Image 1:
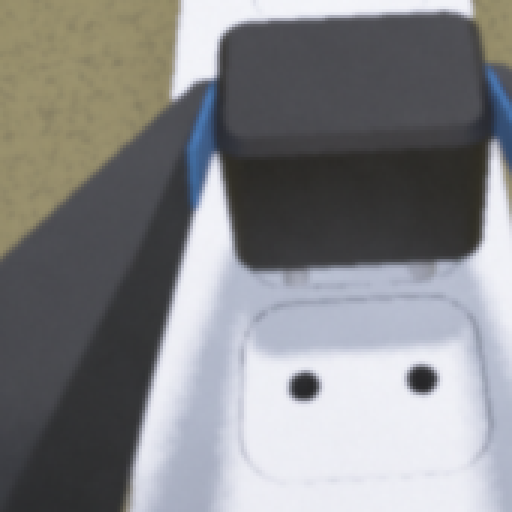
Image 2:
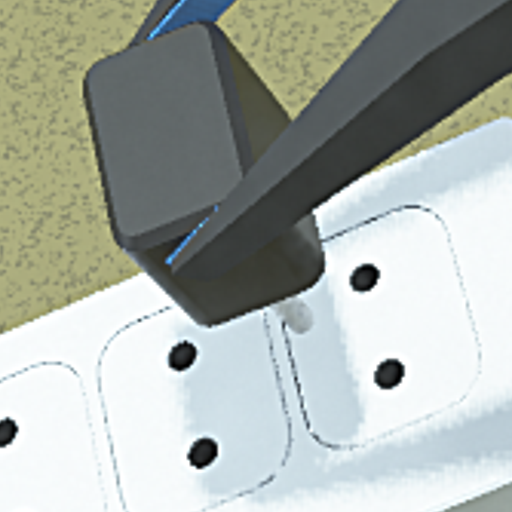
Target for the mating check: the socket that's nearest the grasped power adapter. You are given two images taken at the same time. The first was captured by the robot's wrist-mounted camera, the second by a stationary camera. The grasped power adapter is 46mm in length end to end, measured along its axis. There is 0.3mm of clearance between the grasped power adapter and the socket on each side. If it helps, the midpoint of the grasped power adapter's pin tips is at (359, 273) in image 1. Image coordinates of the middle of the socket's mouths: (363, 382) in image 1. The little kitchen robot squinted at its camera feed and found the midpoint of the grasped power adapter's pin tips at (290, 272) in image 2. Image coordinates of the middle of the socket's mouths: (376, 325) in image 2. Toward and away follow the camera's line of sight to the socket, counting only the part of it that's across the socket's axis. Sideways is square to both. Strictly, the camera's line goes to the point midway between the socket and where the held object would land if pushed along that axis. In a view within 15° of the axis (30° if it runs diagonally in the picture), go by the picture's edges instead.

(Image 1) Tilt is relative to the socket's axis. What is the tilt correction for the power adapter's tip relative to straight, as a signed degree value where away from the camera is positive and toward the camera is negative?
-3.3°

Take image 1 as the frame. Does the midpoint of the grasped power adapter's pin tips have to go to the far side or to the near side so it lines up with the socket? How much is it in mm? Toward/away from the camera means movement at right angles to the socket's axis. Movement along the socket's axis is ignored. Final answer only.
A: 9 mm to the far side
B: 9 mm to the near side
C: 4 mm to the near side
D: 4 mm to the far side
C

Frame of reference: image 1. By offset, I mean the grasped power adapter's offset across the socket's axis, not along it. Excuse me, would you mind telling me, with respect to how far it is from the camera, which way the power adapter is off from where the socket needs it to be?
Too far from the camera

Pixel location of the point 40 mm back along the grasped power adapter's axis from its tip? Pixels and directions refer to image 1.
(352, 102)

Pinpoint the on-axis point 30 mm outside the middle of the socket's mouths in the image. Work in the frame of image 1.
(358, 272)

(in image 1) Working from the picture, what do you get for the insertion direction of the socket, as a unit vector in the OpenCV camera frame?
[0.02, 0.76, 0.64]

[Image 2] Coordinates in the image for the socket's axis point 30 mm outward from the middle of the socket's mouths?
(296, 247)

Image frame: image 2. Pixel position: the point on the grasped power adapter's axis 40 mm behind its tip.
(182, 149)

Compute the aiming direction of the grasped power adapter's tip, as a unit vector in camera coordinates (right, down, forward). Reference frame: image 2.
[0.25, 0.40, 0.88]

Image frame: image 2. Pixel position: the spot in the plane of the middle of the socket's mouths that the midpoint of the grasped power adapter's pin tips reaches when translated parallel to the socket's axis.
(355, 333)

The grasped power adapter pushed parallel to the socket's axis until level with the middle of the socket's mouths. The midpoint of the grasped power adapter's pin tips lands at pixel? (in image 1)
(363, 361)

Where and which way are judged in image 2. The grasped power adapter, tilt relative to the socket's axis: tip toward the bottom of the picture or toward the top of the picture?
Down

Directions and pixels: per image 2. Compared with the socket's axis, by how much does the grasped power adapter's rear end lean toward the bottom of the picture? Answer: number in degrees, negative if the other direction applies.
-3.0

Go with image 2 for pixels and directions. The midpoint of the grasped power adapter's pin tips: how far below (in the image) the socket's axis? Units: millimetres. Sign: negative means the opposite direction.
3

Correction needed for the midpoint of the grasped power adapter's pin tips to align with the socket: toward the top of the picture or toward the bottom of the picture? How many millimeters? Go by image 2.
Up, 3 mm
